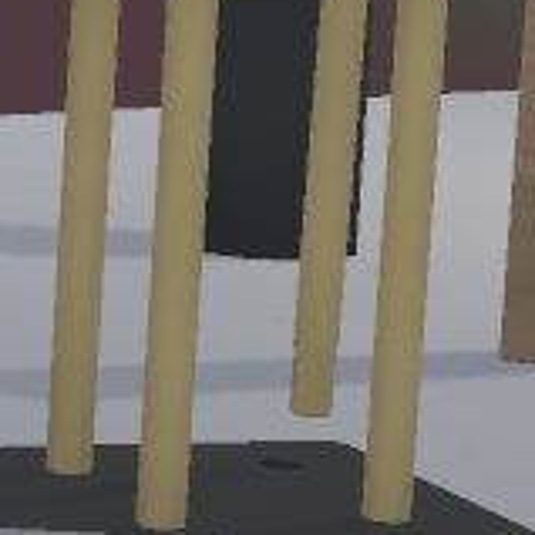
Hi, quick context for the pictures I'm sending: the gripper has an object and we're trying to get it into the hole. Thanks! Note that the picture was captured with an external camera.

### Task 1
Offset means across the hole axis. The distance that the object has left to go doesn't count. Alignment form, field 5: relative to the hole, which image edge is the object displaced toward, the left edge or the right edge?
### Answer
Right edge
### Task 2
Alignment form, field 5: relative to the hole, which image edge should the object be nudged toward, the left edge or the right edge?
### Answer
Left edge
